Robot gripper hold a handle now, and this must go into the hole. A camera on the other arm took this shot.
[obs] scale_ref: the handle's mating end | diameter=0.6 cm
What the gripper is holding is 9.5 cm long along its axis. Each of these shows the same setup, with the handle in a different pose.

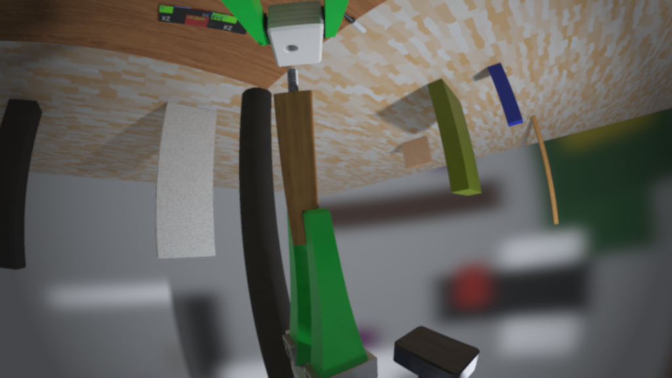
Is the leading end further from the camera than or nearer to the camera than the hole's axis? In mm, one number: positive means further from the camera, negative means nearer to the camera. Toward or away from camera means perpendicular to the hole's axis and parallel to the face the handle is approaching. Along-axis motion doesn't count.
0
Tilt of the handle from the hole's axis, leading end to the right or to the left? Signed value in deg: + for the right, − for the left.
0.0
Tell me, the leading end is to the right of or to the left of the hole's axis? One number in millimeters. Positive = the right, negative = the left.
0

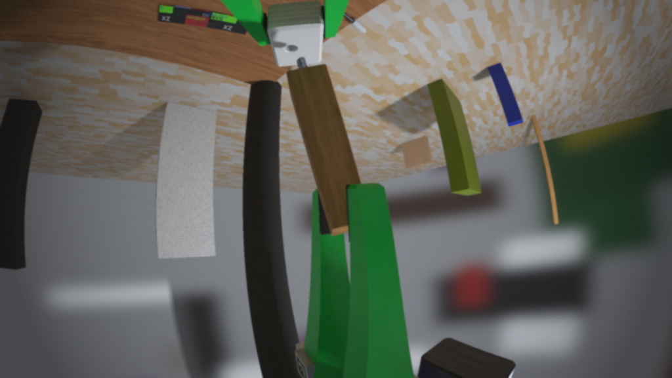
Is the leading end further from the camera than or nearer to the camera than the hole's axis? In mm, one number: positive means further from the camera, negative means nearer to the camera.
-4
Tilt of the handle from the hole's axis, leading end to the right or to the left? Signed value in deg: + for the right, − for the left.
-7.0
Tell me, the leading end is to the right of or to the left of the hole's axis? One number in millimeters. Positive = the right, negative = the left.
6

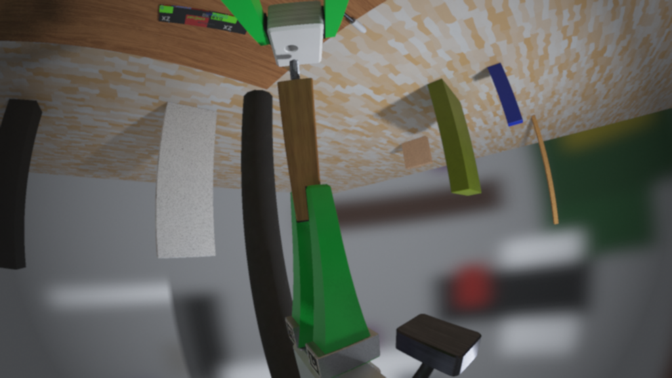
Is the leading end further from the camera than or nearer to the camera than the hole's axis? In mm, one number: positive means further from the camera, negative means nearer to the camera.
9
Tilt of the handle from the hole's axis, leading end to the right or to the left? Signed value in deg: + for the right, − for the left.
-1.0
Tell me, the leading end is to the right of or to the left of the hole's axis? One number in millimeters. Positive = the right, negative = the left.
1

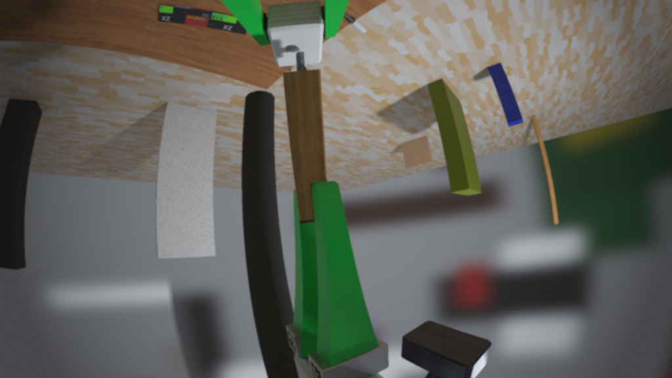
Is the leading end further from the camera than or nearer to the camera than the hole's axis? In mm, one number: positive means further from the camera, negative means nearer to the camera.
2
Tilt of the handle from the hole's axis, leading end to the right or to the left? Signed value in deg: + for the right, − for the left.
0.3
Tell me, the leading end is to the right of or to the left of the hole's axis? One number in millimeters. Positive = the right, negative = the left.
6

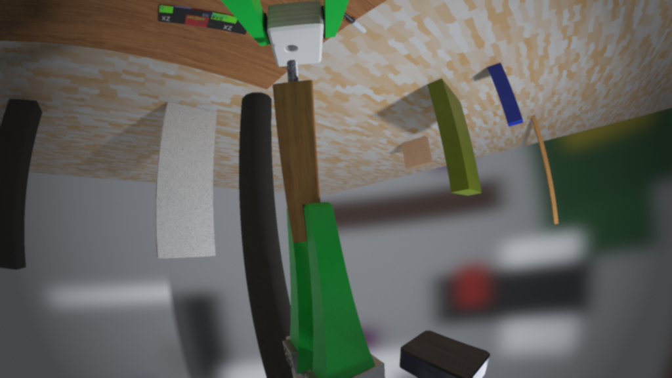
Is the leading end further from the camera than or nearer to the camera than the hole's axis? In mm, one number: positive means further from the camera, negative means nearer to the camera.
-5
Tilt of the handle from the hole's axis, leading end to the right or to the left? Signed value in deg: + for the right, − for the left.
-0.3
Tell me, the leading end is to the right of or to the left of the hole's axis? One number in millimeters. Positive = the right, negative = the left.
0

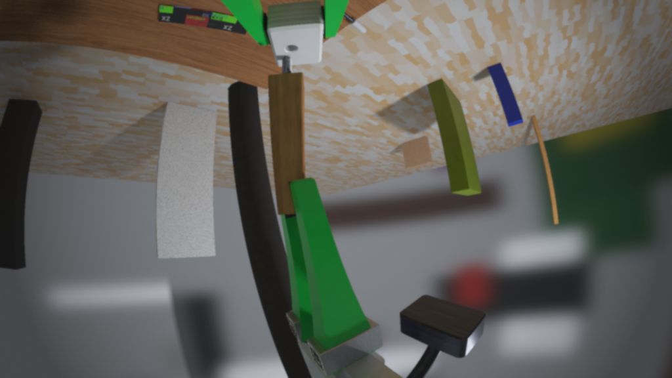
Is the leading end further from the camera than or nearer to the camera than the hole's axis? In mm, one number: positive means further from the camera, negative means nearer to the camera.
10
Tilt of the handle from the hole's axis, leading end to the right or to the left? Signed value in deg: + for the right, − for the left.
1.9
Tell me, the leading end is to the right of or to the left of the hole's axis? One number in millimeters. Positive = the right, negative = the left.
-3

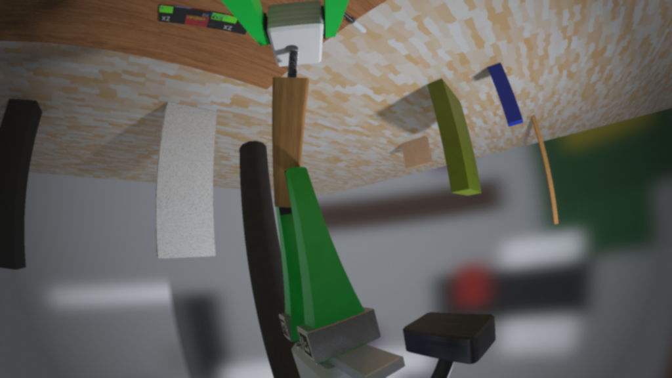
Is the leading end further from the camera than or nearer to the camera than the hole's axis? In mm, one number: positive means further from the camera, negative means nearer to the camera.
1
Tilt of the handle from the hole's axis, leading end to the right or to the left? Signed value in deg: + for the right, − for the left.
7.6
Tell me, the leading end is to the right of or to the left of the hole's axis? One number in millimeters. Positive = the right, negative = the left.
2

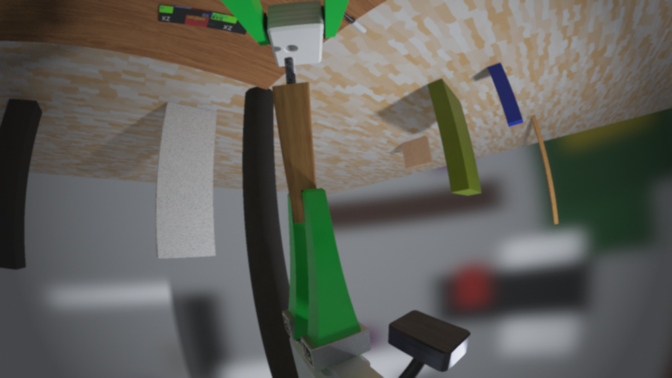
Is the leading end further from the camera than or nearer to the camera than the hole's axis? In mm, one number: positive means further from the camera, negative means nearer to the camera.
-1
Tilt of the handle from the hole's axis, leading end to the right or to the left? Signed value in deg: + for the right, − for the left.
-1.7
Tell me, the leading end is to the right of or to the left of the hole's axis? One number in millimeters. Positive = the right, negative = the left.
-1
